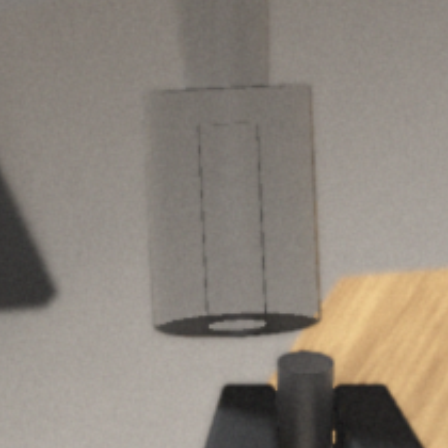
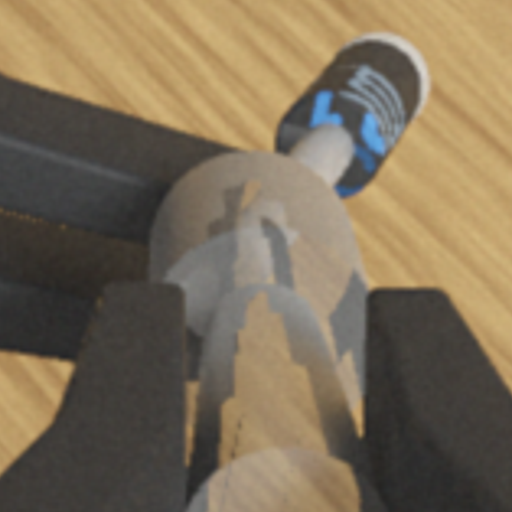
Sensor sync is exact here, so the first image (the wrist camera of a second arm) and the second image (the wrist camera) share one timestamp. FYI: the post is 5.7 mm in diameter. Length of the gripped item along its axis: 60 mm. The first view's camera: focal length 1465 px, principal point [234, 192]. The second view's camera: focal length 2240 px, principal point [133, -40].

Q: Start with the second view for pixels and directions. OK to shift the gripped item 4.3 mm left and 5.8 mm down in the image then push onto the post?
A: No. Tilt the gripped item's tail end 13.7° left, pivoting on its leading end. Then make that move, and guide it straight on.
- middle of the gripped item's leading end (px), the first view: [237, 324]
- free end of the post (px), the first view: [305, 361]
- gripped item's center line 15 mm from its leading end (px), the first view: [230, 171]
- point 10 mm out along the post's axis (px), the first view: [306, 263]
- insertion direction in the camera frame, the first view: [0.00, 0.96, 0.29]
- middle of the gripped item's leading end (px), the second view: [252, 249]
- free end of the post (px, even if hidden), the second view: [207, 304]
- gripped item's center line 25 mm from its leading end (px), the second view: [263, 348]
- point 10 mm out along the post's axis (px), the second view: [179, 341]
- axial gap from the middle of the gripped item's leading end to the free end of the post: 2.6 mm
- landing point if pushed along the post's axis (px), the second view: [258, 240]
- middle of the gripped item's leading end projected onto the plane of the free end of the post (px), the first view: [237, 349]
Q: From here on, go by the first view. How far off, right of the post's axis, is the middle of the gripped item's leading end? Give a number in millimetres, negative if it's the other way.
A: -6.7
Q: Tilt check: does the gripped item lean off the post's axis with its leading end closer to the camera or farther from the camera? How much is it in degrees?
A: 13.4° closer
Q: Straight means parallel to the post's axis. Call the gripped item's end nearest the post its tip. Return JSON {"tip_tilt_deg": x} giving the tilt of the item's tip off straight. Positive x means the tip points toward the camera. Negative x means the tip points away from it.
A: {"tip_tilt_deg": 13.4}
